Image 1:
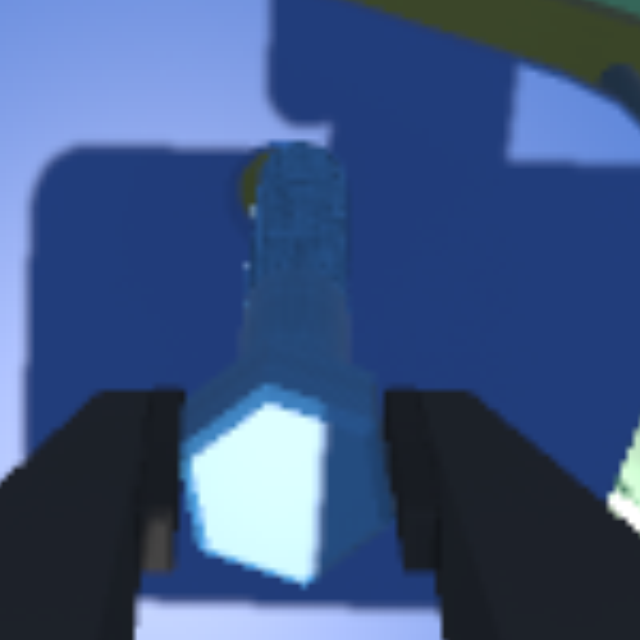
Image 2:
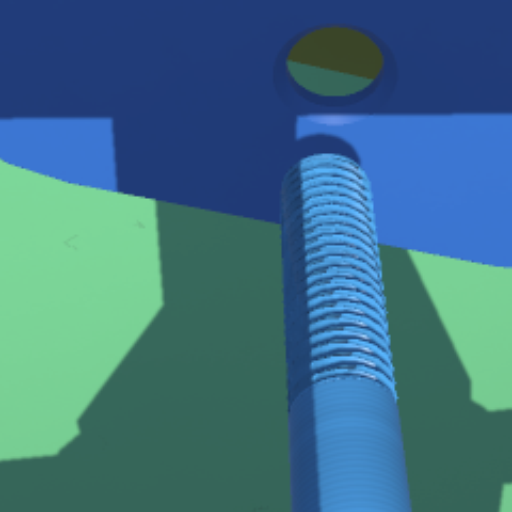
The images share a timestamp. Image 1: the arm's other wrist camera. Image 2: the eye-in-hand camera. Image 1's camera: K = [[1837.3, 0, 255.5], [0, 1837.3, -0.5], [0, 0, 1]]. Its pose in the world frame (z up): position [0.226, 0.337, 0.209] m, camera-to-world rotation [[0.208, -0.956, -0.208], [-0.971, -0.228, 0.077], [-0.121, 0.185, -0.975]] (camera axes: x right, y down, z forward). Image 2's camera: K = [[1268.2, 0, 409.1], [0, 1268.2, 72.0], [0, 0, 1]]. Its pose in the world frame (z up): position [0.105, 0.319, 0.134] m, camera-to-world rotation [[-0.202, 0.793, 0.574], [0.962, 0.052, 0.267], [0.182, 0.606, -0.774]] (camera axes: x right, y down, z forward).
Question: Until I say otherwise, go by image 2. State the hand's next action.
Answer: Swing the gripped object's back end 2° to the left and 3° away from the viewer, pivoting on its tip. Move the gripped object 1.1 mm to the right and 4.9 mm toward the viewer. Then guide it straight in.
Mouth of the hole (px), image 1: [286, 197]
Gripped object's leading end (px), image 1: [302, 181]
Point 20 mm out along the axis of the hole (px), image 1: [290, 276]
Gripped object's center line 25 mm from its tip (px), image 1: [295, 305]
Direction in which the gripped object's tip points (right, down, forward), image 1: [0.04, -0.28, 0.96]
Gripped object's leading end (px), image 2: [325, 187]
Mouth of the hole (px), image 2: [335, 75]
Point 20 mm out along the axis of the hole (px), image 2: [339, 224]
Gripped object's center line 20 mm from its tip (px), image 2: [338, 352]
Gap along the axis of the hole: 9.9 mm
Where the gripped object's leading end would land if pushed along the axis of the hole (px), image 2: [324, 118]
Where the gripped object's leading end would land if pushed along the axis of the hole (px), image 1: [299, 147]
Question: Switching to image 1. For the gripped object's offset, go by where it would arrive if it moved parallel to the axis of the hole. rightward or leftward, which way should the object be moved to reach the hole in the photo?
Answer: leftward
